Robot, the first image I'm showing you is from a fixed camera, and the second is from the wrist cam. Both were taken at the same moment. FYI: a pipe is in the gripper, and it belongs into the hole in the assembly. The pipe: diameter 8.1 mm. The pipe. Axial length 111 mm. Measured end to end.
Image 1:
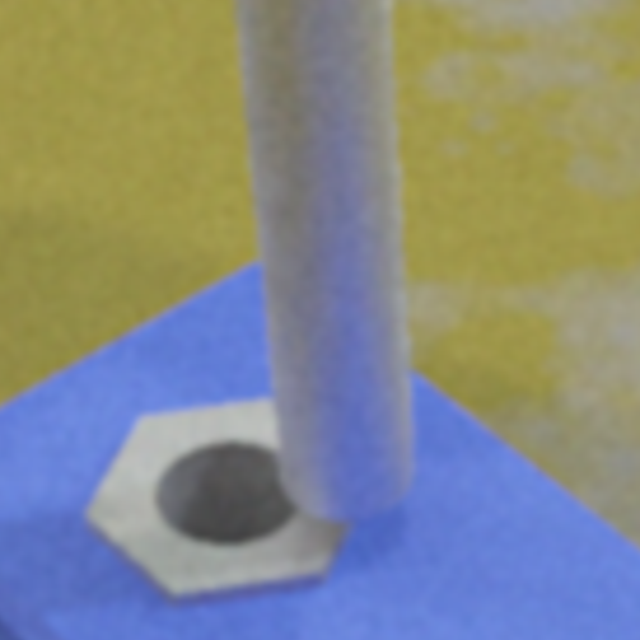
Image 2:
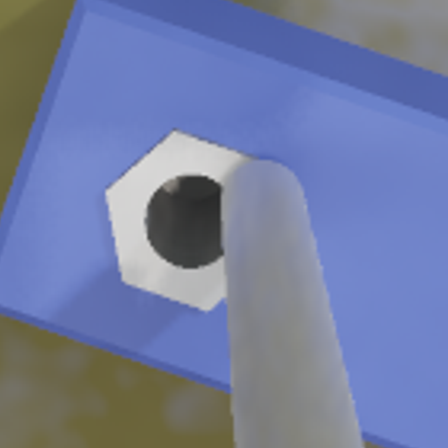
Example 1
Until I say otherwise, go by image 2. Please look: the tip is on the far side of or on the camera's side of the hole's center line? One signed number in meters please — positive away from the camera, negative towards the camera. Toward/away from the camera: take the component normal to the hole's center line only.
-0.002
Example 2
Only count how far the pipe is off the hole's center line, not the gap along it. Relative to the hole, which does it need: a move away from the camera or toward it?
away
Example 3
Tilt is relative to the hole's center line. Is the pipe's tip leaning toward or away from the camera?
It's leaning toward the camera.
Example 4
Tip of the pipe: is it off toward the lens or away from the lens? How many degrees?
Toward the lens, 2°
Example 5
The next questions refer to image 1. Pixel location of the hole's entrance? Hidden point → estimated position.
(229, 492)
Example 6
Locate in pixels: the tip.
(347, 471)
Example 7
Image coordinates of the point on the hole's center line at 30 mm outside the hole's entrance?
(197, 108)
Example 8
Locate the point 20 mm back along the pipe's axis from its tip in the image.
(329, 227)
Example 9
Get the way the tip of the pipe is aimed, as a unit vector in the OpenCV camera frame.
[0.07, 0.67, 0.74]
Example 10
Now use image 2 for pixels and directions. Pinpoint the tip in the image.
(262, 201)
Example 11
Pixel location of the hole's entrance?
(191, 221)
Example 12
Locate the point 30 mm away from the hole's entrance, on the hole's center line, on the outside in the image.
(188, 339)
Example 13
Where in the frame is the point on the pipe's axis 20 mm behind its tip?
(274, 282)
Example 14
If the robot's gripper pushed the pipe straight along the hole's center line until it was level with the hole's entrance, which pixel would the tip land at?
(261, 193)
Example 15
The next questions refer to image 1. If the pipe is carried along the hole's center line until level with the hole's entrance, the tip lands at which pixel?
(349, 504)
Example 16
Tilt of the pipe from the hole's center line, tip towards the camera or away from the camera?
away
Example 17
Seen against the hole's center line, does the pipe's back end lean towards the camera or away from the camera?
towards
